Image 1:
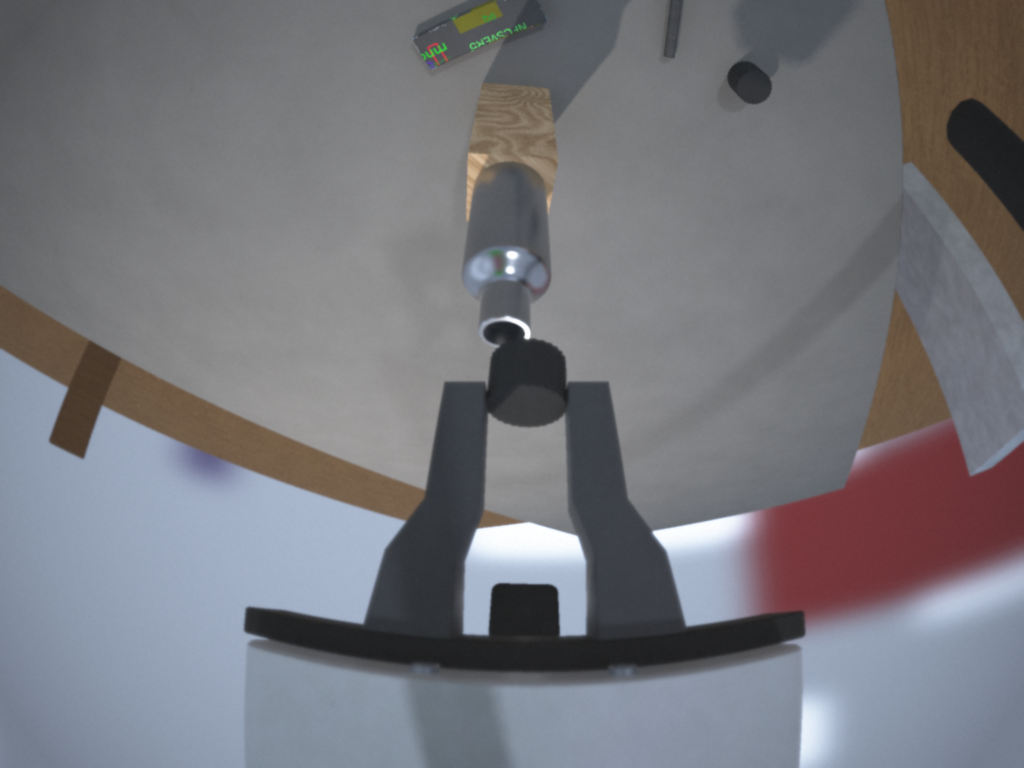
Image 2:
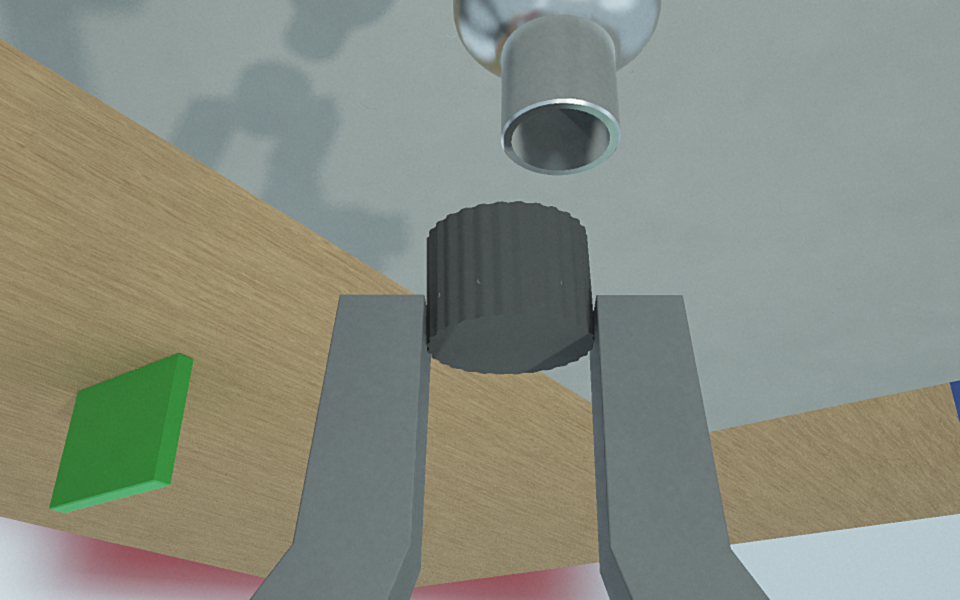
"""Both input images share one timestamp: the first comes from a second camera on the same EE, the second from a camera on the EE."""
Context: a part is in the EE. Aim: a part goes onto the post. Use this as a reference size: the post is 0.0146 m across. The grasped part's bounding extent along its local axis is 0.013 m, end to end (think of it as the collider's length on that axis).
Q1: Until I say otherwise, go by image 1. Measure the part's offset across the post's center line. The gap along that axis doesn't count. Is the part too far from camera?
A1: No
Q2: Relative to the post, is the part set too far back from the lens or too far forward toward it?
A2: Too far forward toward the lens, 4.1 mm.
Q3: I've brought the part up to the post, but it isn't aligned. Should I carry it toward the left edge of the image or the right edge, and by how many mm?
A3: The left edge, 6.4 mm
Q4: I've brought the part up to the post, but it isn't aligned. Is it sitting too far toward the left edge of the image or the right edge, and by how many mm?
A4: The right edge, 6.4 mm
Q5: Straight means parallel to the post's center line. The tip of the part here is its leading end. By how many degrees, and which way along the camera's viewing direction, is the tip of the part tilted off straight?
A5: 5° away from the camera
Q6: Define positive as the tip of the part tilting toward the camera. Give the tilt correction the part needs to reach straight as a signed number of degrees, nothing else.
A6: 5
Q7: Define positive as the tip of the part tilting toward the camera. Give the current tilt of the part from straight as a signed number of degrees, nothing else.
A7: -5
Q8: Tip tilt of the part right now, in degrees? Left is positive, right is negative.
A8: -2°
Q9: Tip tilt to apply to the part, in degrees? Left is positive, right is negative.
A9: +2°
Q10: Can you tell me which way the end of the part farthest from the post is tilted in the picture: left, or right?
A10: Left
